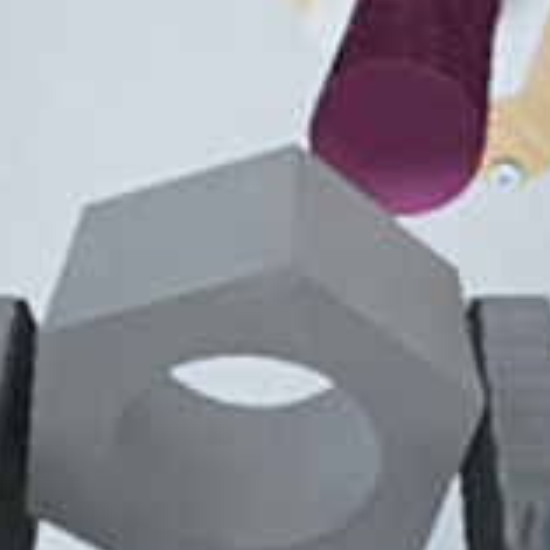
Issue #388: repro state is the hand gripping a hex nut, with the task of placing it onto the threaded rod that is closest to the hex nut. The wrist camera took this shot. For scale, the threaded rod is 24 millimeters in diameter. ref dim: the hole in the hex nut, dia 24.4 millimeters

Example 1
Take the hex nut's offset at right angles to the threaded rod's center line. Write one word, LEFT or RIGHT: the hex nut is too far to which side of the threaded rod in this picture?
LEFT

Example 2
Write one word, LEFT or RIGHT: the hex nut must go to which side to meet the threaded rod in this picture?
RIGHT

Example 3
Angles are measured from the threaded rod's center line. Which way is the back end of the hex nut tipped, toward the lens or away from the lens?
Toward the lens

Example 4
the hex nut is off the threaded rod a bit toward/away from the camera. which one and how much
away, 6 mm

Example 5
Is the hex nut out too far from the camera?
Yes

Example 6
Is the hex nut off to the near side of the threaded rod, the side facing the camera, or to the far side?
far

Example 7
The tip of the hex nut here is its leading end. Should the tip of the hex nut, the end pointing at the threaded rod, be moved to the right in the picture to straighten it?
Yes

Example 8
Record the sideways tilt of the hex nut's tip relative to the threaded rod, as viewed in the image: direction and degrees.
Left, 10°

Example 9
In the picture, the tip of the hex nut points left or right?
left
